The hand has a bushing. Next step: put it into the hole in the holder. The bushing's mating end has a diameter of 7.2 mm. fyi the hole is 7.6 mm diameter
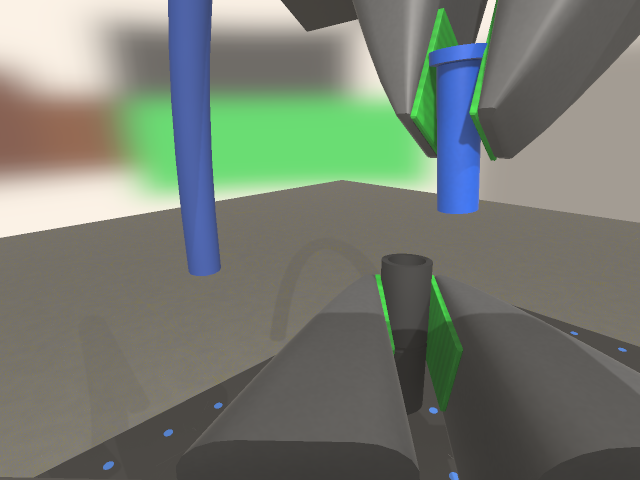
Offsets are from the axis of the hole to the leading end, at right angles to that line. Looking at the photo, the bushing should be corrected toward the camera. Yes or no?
No
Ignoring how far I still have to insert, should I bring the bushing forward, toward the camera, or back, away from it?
I should bring it back.
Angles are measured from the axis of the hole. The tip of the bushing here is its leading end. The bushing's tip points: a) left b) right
b
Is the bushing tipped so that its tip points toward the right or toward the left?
Its tip points toward the right.
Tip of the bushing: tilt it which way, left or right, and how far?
4° to the left
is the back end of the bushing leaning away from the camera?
no
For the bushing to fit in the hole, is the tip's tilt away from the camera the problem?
Yes
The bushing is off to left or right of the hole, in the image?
Right
